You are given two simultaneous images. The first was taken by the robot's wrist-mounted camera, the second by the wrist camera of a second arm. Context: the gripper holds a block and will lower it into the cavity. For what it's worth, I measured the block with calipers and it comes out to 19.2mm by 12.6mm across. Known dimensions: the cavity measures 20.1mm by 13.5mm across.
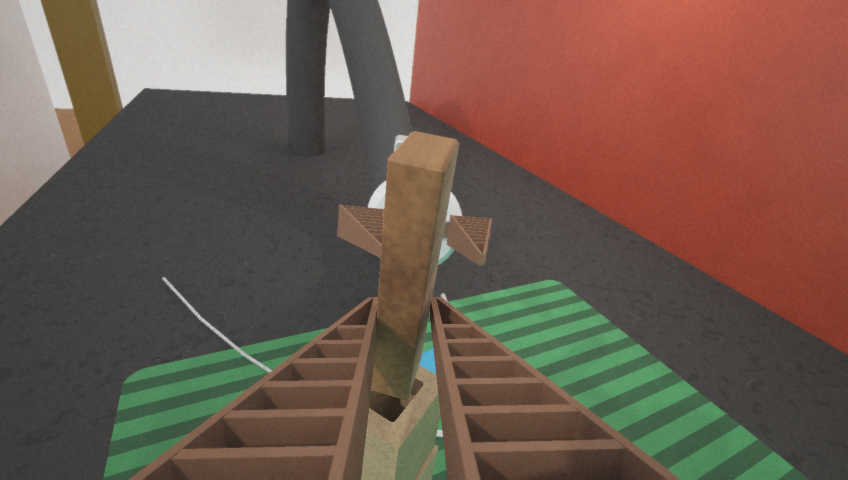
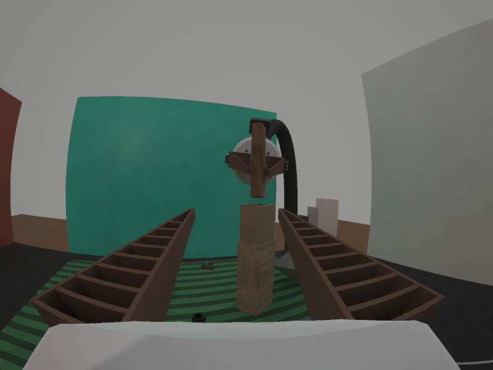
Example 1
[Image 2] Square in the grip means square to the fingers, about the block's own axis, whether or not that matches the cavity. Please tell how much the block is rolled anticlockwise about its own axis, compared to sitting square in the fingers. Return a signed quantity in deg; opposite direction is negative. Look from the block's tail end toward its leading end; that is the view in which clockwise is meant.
-16
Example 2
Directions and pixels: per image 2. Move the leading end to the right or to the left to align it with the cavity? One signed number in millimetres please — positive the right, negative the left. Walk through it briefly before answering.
Leading end at (258, 197), cavity at (258, 204)
Gap along the axis ≈ 7.7 mm
Pushed straight in, it lands at (257, 204)
Its miss has a component of 0.5 px to the left
Scale that way ≈ 0.92 px/mm
Offset = 0.5 / 0.92 = 0.5 mm
So: 0.5
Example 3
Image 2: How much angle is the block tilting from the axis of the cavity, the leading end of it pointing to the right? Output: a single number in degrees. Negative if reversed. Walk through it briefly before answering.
Leading end at (258, 197)
50 mm back along its center line: (258, 152)
If it were straight, that would be at (259, 151)
The difference has a component of 0.3 px to the left
At about 0.91 px/mm, that's 0.3 / 0.91 = 0.3 mm
Its tail end leans asin(0.3 / 50) = 0° that way
So: 0
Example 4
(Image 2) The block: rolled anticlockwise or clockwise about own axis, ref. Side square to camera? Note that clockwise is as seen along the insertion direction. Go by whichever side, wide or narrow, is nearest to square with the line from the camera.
Clockwise
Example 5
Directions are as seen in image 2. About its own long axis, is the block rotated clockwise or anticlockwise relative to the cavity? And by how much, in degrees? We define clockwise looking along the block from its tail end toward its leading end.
Anticlockwise, 17°
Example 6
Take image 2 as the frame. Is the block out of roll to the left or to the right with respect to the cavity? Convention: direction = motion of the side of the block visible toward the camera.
Right
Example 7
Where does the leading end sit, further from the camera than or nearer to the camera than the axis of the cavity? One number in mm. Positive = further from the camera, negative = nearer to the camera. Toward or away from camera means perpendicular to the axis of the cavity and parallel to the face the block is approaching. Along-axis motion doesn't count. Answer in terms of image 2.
-1.7
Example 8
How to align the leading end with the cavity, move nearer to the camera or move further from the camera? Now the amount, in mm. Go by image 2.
Further, 1.7 mm
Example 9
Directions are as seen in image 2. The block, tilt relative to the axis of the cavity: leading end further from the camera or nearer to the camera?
Nearer
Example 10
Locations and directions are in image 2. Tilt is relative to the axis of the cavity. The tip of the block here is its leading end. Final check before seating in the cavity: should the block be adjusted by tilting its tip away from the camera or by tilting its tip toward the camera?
It should be adjusted by tilting its tip 6° away from the camera.
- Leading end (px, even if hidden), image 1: (397, 373)
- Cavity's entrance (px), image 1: (393, 392)
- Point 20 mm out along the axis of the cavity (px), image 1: (398, 350)
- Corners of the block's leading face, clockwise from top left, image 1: (390, 350), (419, 358), (405, 399), (374, 390)
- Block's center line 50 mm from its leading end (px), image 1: (412, 259)
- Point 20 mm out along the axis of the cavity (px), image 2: (258, 186)
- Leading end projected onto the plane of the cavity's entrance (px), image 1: (395, 388)
